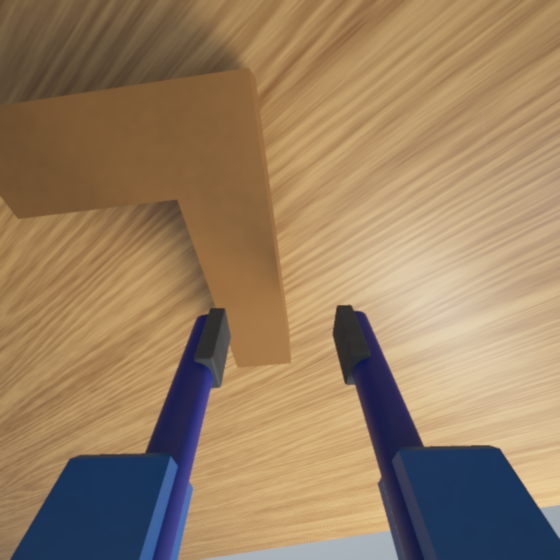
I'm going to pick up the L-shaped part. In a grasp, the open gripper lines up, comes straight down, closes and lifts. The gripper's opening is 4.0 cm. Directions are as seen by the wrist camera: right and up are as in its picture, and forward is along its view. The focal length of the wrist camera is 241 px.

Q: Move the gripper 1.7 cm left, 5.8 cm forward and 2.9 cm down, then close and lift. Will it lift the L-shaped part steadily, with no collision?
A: No
